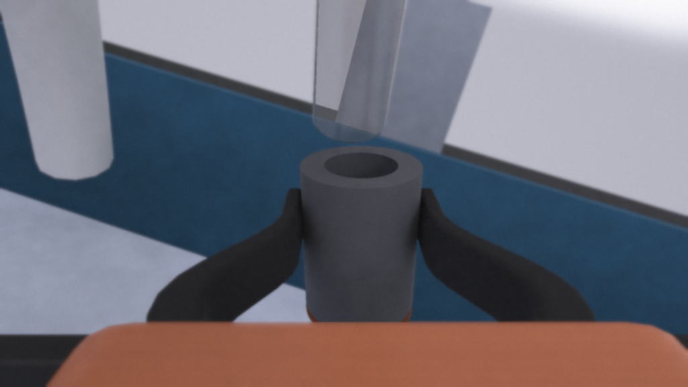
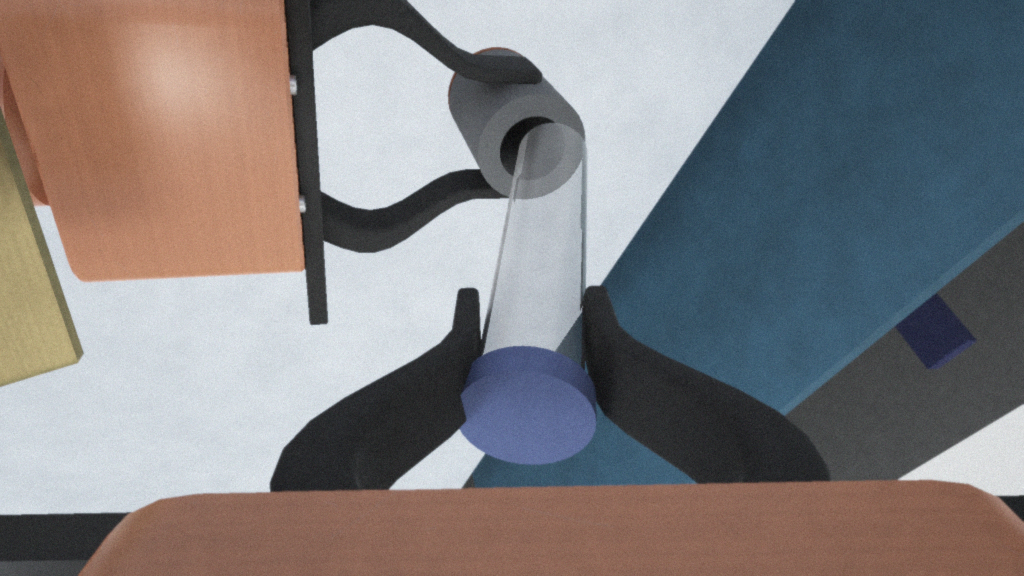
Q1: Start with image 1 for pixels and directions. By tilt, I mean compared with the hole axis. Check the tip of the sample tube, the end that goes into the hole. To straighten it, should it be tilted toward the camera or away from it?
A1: Toward the camera

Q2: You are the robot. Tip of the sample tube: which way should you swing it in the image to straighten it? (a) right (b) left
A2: a

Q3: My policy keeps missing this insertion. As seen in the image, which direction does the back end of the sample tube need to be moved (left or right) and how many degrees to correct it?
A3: Left, 4.9 degrees

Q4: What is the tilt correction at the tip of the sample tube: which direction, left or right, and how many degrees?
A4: Right, 4.9°

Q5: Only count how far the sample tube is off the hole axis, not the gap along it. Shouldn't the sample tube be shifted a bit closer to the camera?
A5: Yes

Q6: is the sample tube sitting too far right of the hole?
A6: no

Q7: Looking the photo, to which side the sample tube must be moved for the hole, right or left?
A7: Right

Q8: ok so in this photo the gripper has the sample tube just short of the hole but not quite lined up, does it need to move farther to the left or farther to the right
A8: farther to the right
